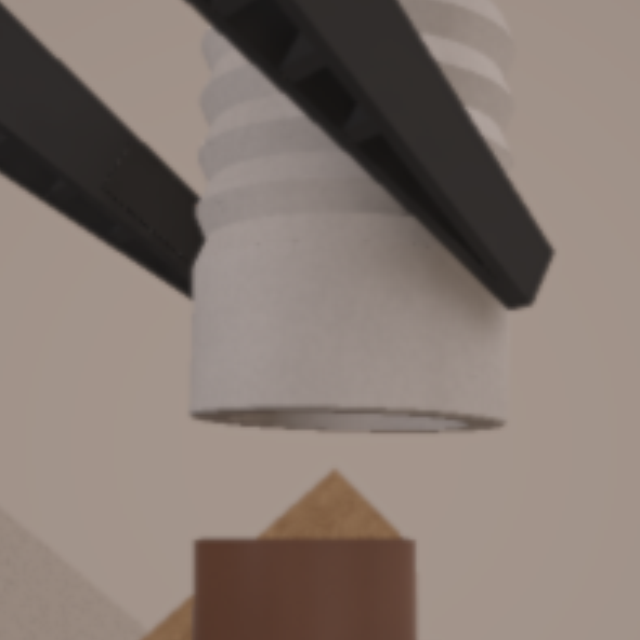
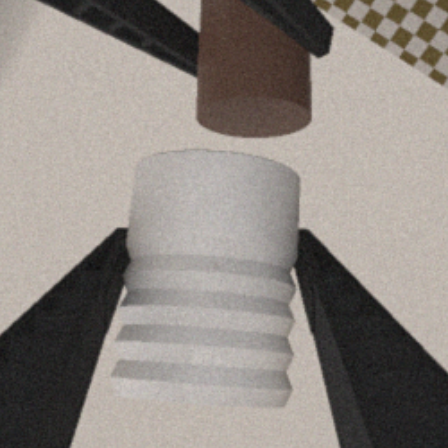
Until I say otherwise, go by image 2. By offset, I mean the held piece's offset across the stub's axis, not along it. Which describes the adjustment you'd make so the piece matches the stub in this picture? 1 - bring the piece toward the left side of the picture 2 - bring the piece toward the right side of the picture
2
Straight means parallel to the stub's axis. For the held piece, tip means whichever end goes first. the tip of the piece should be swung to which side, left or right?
left
